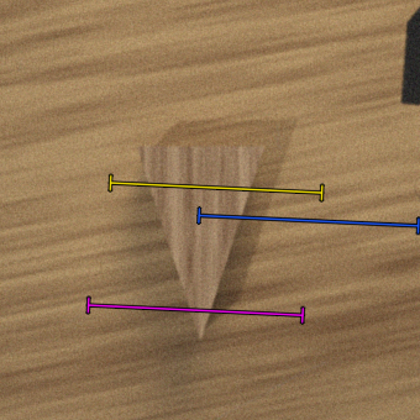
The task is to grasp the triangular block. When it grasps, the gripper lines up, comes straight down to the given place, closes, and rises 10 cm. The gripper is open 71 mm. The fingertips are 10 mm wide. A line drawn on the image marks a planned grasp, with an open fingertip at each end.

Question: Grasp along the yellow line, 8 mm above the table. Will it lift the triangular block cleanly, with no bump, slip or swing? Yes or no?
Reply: Yes
